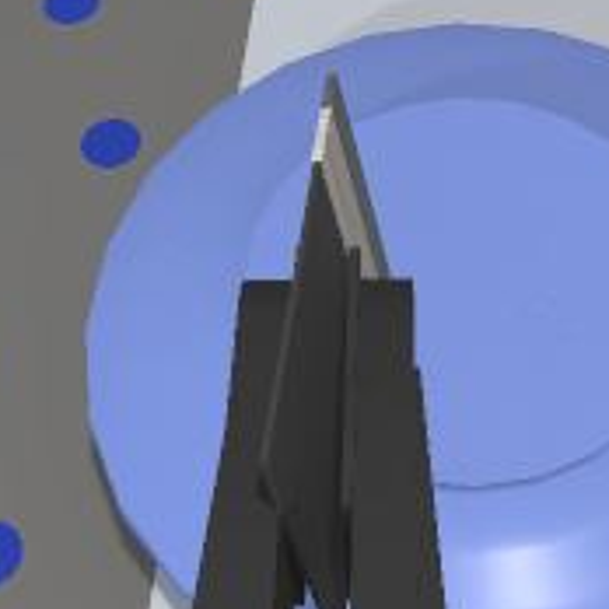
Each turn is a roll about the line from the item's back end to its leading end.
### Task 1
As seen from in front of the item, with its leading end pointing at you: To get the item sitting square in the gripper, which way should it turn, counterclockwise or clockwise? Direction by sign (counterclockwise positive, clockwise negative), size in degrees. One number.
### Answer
9
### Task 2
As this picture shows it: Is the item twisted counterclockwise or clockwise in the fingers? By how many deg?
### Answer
9° counterclockwise
